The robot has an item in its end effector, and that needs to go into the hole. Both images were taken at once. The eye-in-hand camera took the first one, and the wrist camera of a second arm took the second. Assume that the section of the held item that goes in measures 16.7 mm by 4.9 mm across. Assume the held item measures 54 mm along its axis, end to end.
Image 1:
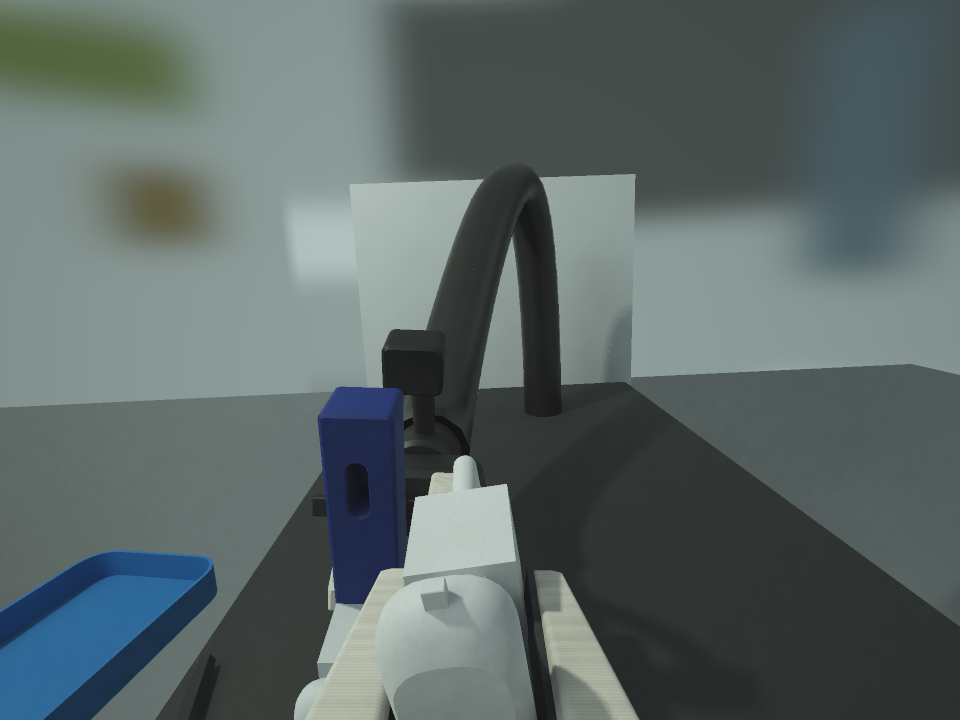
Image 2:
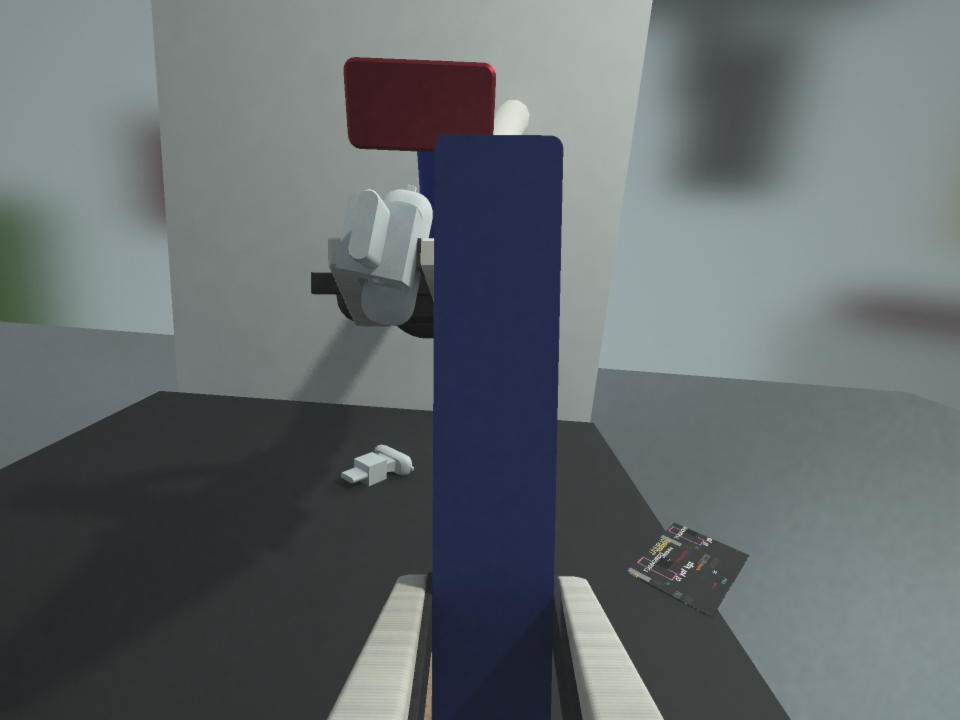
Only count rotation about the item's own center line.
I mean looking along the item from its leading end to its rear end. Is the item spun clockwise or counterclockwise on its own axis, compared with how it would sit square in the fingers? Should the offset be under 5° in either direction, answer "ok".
clockwise

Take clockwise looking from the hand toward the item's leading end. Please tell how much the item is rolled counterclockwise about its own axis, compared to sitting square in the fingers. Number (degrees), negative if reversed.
11
